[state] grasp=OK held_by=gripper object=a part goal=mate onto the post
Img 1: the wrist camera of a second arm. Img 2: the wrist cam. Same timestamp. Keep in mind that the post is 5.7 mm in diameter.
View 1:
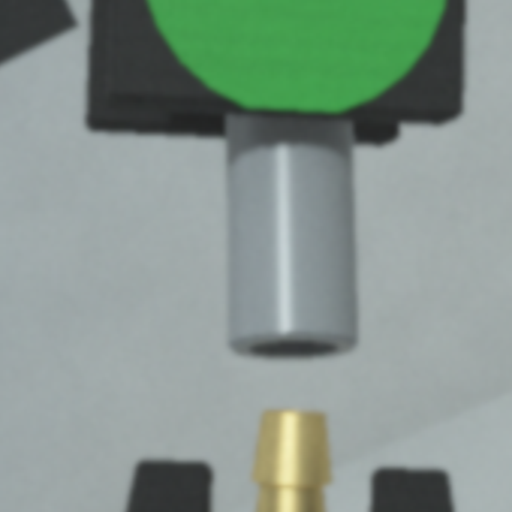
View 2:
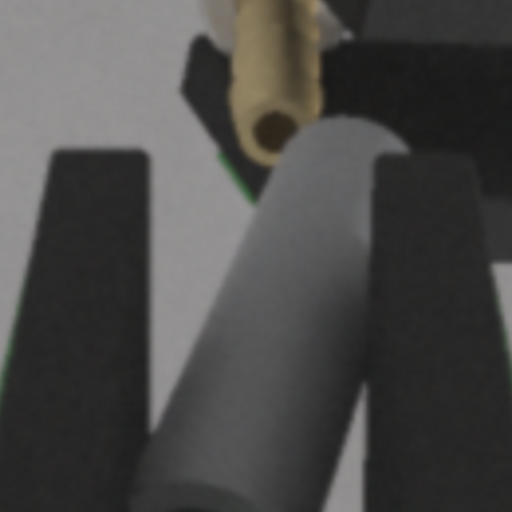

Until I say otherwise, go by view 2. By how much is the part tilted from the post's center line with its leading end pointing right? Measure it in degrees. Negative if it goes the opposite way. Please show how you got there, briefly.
Leading end at [350, 183]
30 mm back along its center line: [236, 477]
If it were straight, that would be at [368, 482]
The difference has a component of 132.6 px left
At about 21.34 px/mm, that's 132.6 / 21.34 = 6.2 mm
Its tail end leans asin(6.2 / 30) = 12° that way, so its leading end points right
So: 12

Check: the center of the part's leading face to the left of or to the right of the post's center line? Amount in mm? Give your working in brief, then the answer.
Leading end at [350, 183], post at [275, 132]
Gap along the axis ≈ 4.4 mm
Pushed straight on, it lands at [348, 149]
Its miss has a component of 71.8 px right
Scale that way ≈ 16.49 px/mm
Offset = 71.8 / 16.49 = 4.4 mm
So: Right, 4.4 mm

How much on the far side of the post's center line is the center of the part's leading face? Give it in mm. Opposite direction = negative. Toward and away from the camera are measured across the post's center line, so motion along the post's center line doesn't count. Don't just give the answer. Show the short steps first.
View 2: leading end at [350, 183], post at [275, 132]
View 1: leading end at [293, 349], post at [294, 411]
Let g be the gap along the axis, d the offset away from view 2's camera, and s the offset to the right in view 2
s ≈ 4.4 mm
In view 2 it looks 2.9 mm out along the axis: 0.44 g + 0.9 d - 0.03 s = 2.9
In view 1 it looks 4.2 mm out along the axis: 1.0 g - 0.01 d - 0.05 s = 4.2
Solving: g = 4.4 mm, d = 1.2 mm
So: 1.2
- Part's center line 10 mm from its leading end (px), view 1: [290, 205]
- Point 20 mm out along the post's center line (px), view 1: [302, 125]
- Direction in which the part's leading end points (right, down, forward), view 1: [0.02, 0.95, -0.30]
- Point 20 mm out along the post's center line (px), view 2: [275, 302]
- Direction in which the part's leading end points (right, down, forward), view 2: [0.21, -0.28, 0.93]
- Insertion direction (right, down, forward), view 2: [0.01, -0.29, 0.96]
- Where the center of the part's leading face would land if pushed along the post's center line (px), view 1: [291, 415]
